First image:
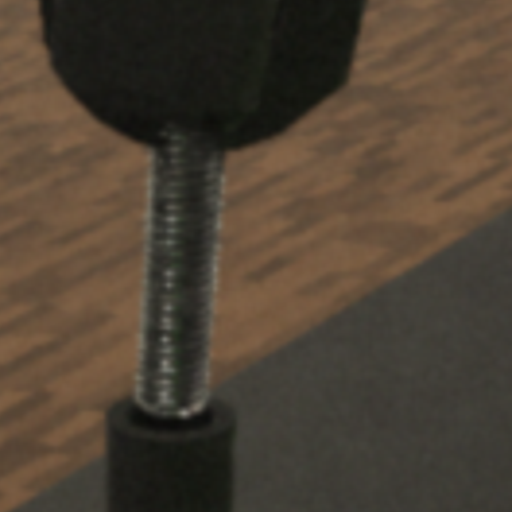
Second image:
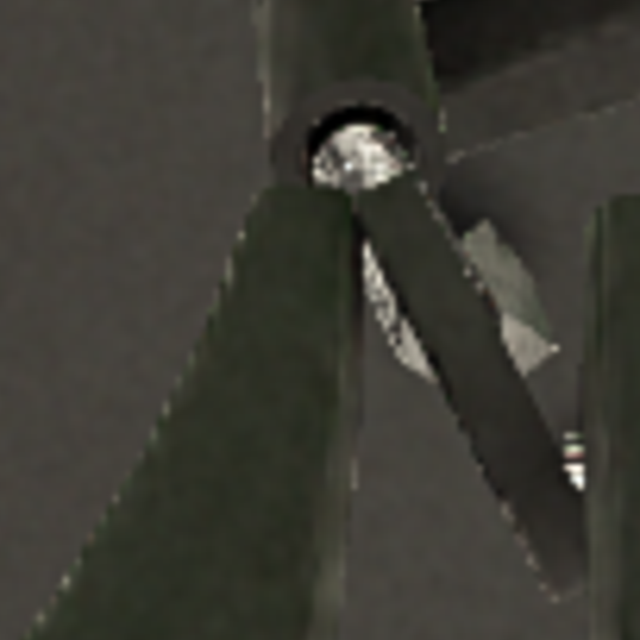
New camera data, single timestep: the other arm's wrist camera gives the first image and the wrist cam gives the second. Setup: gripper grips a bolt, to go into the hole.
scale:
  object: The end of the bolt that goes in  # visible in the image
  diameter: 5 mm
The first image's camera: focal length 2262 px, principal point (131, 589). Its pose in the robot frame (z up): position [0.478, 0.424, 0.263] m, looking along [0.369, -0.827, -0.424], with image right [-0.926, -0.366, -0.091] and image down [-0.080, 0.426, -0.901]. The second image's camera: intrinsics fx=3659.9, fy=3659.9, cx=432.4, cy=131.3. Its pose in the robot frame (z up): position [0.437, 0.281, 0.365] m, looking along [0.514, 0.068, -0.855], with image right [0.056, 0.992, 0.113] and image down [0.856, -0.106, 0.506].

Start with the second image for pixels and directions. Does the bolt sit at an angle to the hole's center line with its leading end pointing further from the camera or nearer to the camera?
Further

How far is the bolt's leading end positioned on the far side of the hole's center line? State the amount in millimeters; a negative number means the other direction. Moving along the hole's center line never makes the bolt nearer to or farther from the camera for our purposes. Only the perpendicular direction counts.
0

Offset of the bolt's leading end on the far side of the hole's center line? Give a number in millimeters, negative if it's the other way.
0
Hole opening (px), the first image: (170, 415)
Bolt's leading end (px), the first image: (170, 400)
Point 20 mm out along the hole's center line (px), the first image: (173, 127)
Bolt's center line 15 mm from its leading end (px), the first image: (185, 199)
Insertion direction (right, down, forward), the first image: [0.00, 0.90, 0.44]
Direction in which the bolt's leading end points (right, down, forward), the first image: [-0.05, 0.82, 0.57]
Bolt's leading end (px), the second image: (358, 169)
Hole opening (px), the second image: (360, 159)
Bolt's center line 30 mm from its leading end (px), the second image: (487, 399)
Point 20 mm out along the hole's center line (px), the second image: (390, 349)
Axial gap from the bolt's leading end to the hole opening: 1 mm
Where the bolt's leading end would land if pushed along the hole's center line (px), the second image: (356, 160)
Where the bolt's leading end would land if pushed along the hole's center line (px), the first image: (170, 414)
